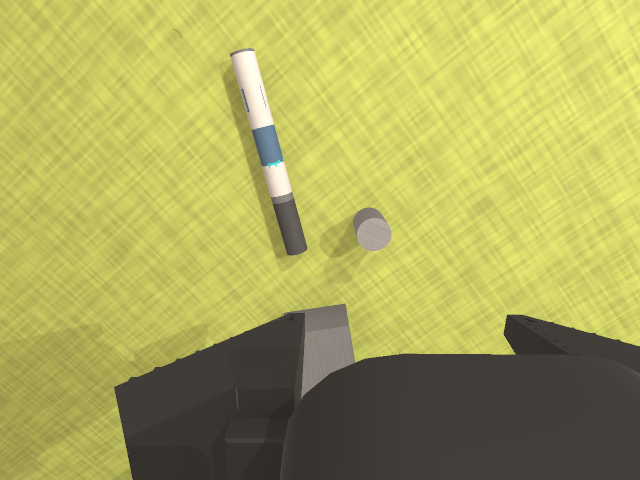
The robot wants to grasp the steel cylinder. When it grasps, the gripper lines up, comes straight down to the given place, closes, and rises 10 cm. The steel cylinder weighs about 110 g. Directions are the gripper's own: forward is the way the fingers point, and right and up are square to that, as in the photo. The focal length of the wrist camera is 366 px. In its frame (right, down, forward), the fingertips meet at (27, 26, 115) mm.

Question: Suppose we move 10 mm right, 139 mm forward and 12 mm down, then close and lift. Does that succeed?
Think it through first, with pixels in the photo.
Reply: Open fingertips: (328, 233) and (419, 234)
Their height above the table: 28 mm
Way in: clear.
The fingers overlap it by 3 mm from their tips.
Width at the pads: 23 mm
Once gripped, the pads press on it head-on.
Weight: about 110 g
Center of mass: (371, 228), 1 mm horizontally from the middle of where it's gripped
The pads can hold that.
Answer: Yes.

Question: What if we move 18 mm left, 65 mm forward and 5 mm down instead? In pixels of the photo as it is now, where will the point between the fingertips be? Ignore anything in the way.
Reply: (338, 262)

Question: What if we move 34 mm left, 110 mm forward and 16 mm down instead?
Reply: (309, 252)

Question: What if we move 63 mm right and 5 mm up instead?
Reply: (608, 310)

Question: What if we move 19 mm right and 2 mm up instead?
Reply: (465, 318)

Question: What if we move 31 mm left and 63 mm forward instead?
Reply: (311, 254)

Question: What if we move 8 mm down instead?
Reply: (403, 345)

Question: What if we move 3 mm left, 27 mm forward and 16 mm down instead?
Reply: (378, 322)

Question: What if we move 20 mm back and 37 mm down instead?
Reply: (410, 472)
